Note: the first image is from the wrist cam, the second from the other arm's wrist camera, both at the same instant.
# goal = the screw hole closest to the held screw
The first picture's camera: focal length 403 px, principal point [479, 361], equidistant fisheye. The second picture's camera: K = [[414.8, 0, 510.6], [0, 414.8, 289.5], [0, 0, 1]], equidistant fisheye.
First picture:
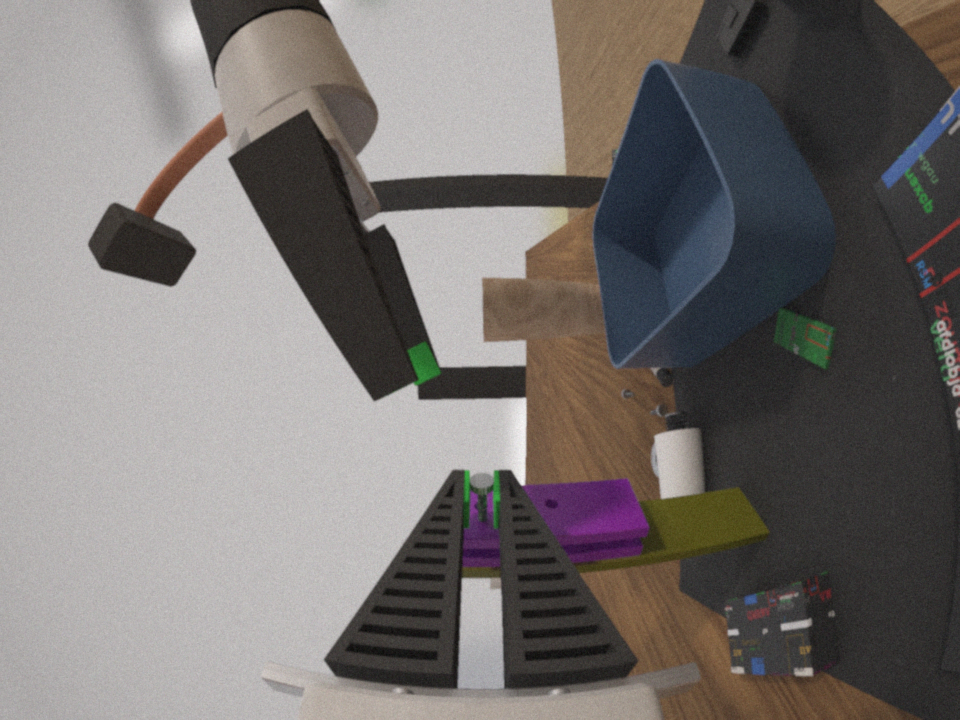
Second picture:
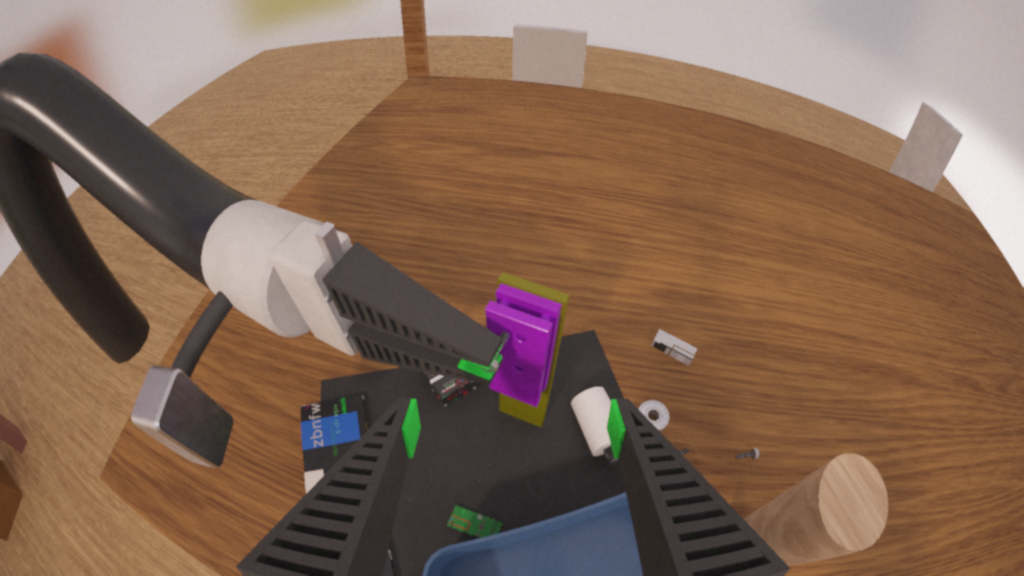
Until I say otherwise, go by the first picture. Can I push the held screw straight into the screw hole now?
Not yet. Move the held screw 8.2 mm away from the viewer. Then slide it straight in.
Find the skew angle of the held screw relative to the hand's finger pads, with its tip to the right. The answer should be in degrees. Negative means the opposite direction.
+1
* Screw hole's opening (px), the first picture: [481, 505]
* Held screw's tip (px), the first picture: [482, 519]
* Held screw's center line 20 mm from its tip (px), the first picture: [481, 483]
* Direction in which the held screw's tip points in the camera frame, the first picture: [0.02, 0.92, 0.40]
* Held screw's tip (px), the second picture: [505, 334]
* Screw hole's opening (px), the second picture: [520, 338]
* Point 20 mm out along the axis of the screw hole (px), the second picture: [503, 370]
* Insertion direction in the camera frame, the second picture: [0.41, -0.68, 0.61]
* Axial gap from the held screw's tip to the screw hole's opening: 0.1 mm
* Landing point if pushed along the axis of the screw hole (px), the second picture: [505, 333]
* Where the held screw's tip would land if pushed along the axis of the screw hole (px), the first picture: [482, 519]
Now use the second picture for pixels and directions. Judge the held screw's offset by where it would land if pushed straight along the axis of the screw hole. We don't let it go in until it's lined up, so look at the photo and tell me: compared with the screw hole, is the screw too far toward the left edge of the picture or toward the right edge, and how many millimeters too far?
Toward the left edge, 7.7 mm
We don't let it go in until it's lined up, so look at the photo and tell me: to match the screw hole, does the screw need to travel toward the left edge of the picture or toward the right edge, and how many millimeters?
Toward the right edge, 7.7 mm
